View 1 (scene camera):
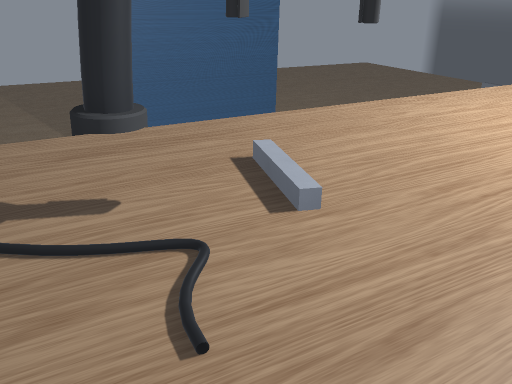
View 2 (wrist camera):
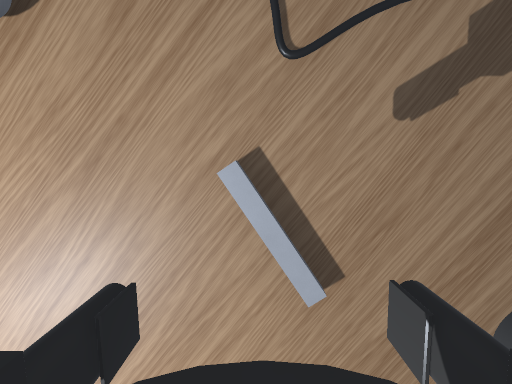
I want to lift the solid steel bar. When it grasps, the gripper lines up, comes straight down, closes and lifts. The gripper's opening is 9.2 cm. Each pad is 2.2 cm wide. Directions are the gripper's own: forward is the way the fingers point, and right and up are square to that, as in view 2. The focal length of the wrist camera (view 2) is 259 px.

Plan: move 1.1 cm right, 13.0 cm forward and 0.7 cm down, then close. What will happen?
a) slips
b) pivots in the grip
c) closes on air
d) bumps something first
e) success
e

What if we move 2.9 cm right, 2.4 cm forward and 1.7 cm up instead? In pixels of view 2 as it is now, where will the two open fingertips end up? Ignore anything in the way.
[224, 245] and [428, 243]

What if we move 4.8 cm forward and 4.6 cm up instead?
[174, 179] and [346, 176]

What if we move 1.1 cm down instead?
[140, 338] and [386, 337]

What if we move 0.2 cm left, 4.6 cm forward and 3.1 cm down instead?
[177, 315] and [341, 314]

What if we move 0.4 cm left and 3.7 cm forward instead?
[163, 269] and [342, 267]
